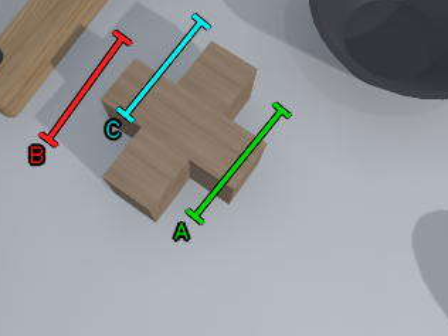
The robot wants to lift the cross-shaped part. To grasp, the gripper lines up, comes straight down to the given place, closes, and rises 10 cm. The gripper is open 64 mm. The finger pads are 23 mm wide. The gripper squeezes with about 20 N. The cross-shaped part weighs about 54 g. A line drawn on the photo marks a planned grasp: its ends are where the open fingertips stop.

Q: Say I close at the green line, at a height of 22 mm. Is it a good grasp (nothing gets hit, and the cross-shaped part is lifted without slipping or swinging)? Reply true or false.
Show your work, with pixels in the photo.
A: Open fingertips: (194, 216) and (281, 110)
Way in: clear.
The fingers overlap it by 5 mm from their tips.
Width at the pads: 26 mm
Once gripped, the pads press on it head-on.
Weight: about 54 g
Center of mass: (183, 133), 29 mm horizontally from the middle of where it's gripped
The pads can hold that.
Answer: true
